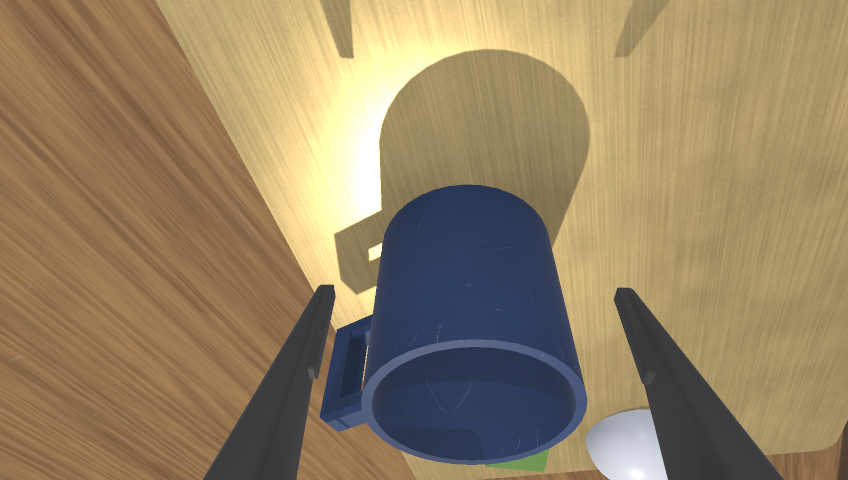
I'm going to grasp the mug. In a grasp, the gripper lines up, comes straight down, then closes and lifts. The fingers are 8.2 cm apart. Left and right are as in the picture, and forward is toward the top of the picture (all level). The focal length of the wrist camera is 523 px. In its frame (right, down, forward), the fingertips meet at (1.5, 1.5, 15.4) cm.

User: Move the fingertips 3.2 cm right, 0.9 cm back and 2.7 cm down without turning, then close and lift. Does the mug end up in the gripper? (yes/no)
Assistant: no

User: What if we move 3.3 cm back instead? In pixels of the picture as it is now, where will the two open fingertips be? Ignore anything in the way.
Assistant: (345, 357) and (591, 361)

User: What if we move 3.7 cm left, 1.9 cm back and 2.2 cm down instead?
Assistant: (247, 279) and (480, 282)

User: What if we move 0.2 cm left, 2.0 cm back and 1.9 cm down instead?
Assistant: (344, 290) and (581, 292)

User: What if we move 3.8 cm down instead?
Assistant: (353, 211) and (588, 212)

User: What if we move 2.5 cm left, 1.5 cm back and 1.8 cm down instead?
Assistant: (275, 281) and (516, 283)

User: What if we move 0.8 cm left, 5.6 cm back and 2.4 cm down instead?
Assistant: (341, 344) and (547, 347)

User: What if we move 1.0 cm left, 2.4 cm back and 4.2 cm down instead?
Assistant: (333, 255) and (546, 256)
